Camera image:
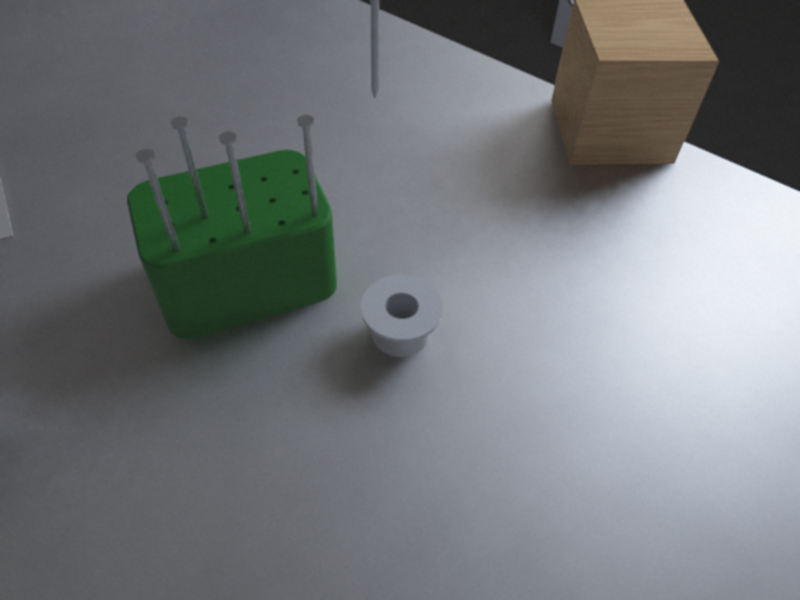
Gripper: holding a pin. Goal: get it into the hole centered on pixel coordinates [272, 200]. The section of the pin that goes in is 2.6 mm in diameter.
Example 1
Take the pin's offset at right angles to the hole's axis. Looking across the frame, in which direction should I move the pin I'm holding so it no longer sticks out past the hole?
To the left.
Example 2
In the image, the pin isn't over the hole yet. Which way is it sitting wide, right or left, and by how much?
Right, 39.6 mm
